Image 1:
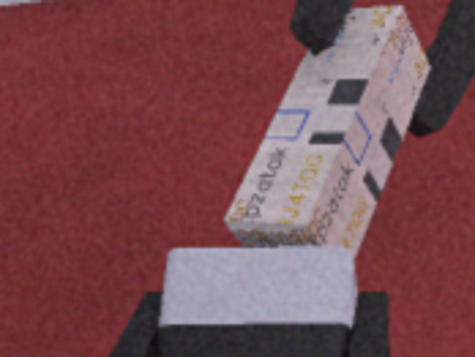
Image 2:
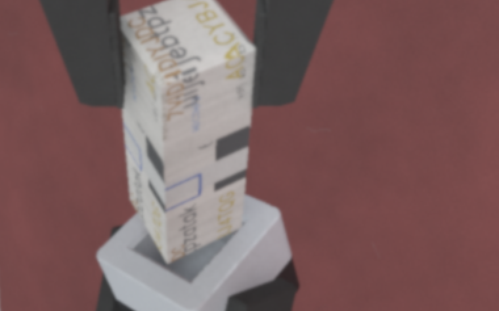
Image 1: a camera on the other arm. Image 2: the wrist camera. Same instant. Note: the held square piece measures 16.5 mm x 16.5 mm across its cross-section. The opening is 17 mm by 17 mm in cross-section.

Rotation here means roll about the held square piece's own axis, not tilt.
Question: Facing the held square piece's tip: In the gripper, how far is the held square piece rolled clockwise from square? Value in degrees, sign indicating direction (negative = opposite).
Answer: 28
